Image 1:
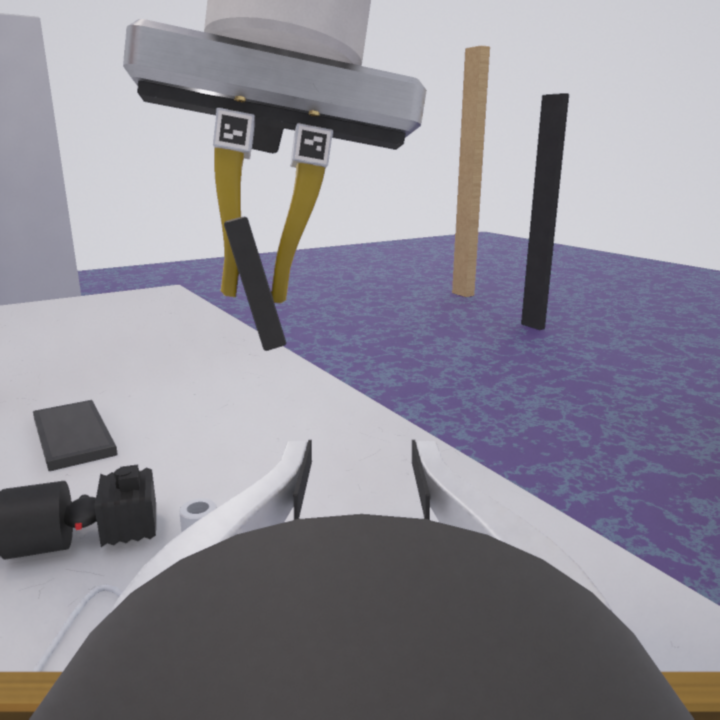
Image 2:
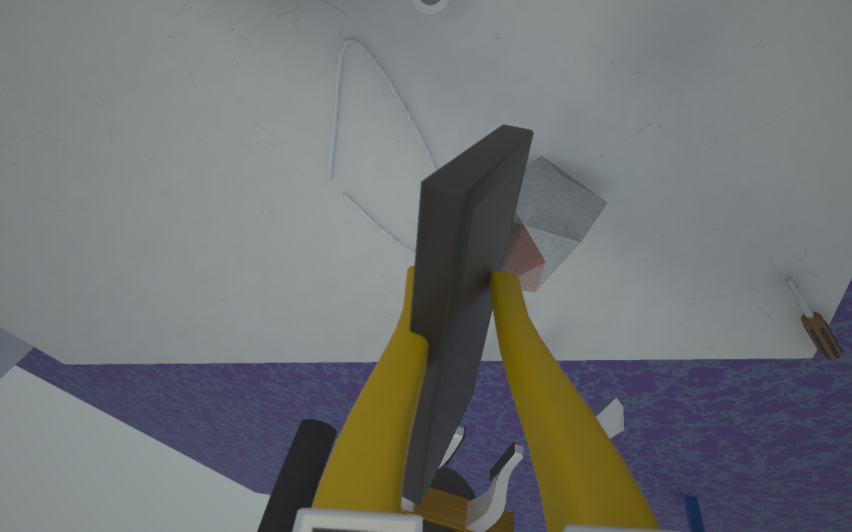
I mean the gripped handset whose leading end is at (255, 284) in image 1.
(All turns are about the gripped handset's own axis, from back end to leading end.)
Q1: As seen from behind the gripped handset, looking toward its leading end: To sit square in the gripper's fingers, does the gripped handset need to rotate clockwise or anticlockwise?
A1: Anticlockwise

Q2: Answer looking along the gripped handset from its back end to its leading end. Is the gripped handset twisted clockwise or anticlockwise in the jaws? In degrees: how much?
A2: Clockwise, 24°
